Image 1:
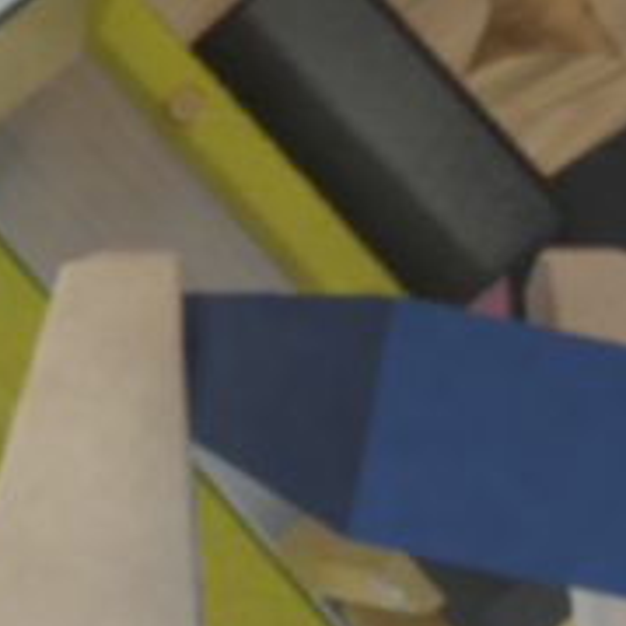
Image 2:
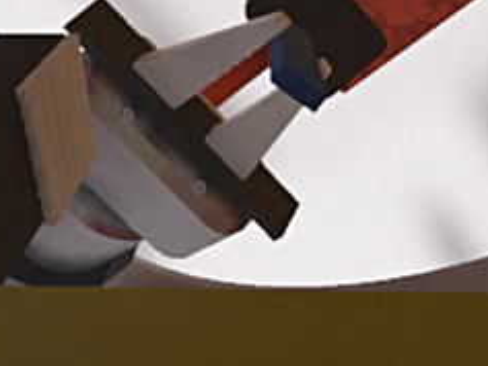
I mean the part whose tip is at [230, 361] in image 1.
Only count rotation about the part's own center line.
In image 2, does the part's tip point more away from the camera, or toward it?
toward

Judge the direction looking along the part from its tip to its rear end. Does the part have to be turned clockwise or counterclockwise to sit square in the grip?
clockwise

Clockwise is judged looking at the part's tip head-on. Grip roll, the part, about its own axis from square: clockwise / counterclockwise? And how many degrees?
11.9 degrees counterclockwise

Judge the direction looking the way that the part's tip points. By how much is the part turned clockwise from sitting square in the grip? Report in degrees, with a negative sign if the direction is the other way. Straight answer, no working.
11.9

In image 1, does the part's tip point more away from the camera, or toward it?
away
